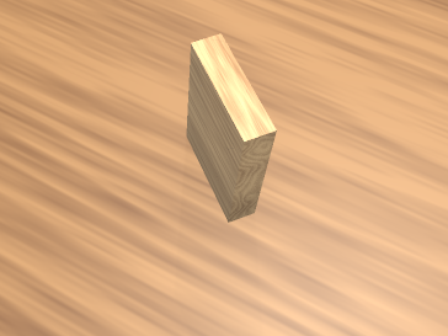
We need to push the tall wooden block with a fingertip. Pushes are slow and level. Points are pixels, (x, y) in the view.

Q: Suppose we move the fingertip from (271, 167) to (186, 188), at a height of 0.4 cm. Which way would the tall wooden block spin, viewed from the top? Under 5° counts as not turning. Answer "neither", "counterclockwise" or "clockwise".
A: clockwise
